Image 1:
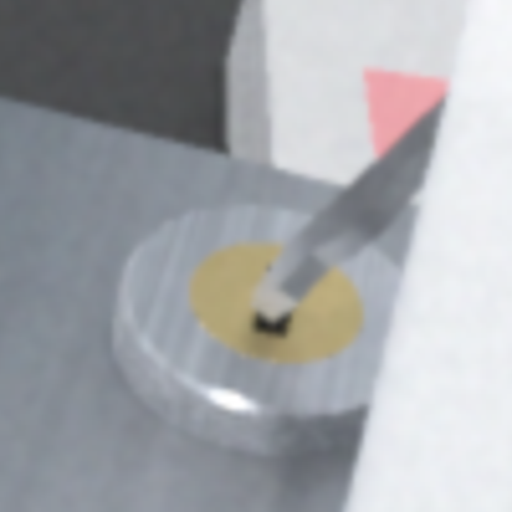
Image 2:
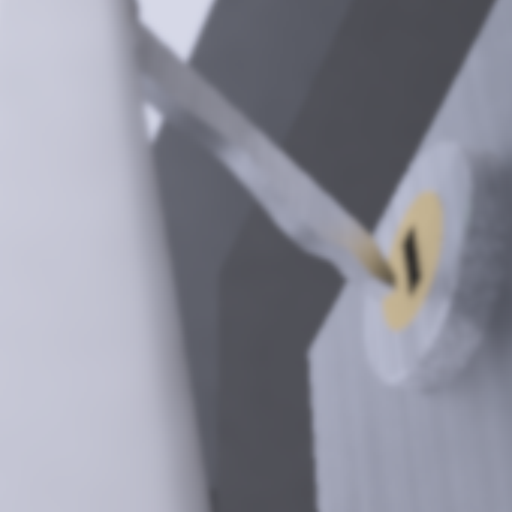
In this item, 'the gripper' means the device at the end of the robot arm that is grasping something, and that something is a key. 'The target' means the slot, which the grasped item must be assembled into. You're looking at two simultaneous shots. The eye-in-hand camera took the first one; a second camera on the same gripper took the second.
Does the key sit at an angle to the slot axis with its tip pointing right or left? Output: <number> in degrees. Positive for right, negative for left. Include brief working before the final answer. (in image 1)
Tip at (263, 305)
10 mm back along its center line: (358, 215)
If it were straight, that would be at (295, 195)
The difference has a component of 66.2 px right
At about 14.7 px/mm, that's 66.2 / 14.7 = 4.5 mm
Its back end leans asin(4.5 / 10) = 27° that way, so its tip points left
Final answer: -27
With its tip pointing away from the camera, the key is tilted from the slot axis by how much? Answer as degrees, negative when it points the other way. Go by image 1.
-7
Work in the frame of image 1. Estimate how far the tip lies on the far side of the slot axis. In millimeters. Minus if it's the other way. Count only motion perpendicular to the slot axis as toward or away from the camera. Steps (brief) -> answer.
Image 1: tip at (263, 305), slot at (277, 301)
Image 2: tip at (387, 288), slot at (412, 260)
Let g be the gap along the axis, d the offset away from image 1's camera, and s the offset to the right in image 1
s ≈ -0.8 mm
In image 1 it looks -0.5 mm out along the axis: 0.76 g + 0.65 d = -0.5
In image 2 it looks 2.9 mm across the axis (down is positive): -0.63 d - 0.77 s = 2.9
Solving: g = 2.4 mm, d = -3.6 mm
Final answer: -3.6
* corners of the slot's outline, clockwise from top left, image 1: (268, 264), (302, 272), (286, 339), (250, 330)
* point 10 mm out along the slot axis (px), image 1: (308, 194)
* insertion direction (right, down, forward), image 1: [-0.31, 0.83, 0.46]
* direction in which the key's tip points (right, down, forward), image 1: [-0.71, 0.66, 0.25]
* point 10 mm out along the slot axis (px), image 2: (307, 233)
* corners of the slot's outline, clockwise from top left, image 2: (414, 222), (422, 278), (410, 299), (402, 243)
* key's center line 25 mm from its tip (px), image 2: (187, 104)
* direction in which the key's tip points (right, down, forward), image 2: [0.71, 0.66, 0.24]
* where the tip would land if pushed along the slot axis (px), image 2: (411, 294)
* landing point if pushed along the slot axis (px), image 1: (256, 329)
